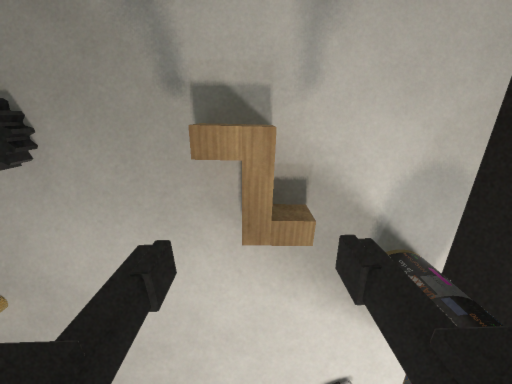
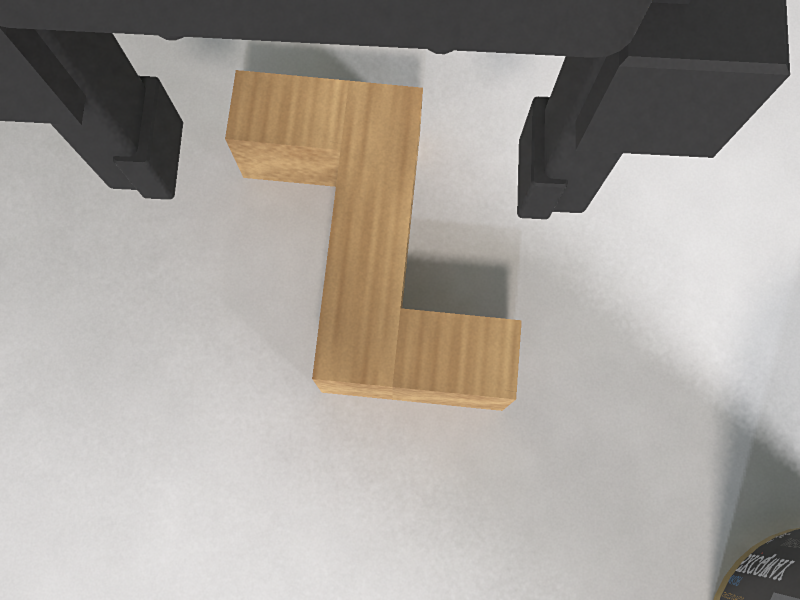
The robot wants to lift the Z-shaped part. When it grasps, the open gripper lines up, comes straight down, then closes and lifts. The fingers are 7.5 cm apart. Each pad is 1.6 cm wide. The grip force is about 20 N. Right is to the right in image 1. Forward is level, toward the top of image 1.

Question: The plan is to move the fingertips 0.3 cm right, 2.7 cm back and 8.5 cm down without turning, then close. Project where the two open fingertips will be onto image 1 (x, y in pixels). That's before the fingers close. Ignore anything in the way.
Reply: (215, 221) and (299, 218)

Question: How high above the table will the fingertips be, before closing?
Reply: 1.1 cm

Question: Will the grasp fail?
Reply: Yes

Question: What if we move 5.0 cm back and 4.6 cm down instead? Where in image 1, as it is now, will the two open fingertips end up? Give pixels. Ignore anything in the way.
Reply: (205, 272) and (304, 269)

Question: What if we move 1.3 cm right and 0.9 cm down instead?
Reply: (206, 245) and (355, 241)
